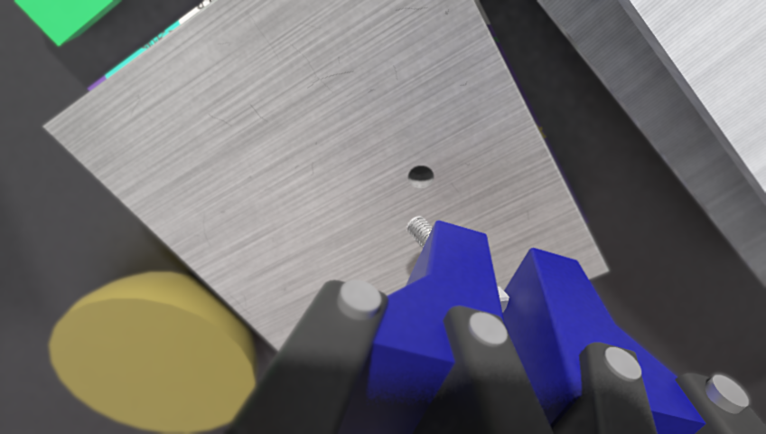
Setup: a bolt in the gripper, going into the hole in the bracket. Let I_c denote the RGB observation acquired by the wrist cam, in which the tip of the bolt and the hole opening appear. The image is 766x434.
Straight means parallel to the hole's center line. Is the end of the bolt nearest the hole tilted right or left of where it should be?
left
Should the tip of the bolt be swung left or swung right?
It should be swung right.
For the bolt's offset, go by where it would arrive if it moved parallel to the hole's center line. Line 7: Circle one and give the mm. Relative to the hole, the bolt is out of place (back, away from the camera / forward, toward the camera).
Back, away from the camera, 5.5 mm
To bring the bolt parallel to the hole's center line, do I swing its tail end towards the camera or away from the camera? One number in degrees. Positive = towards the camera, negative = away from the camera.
15
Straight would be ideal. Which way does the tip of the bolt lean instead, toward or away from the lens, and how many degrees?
Toward the lens, 15°
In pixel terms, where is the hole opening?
[421, 176]
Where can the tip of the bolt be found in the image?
[414, 223]
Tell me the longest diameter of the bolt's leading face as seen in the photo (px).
21 px
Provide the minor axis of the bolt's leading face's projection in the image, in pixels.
12 px
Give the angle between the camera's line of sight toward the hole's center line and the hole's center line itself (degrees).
29°
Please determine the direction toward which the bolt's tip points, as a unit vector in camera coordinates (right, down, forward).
[-0.53, -0.61, 0.59]
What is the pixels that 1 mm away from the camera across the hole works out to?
4.5
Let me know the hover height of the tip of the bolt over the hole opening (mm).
7.9 mm
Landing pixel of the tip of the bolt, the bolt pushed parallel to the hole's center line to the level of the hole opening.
[414, 201]
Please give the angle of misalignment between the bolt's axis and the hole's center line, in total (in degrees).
35°
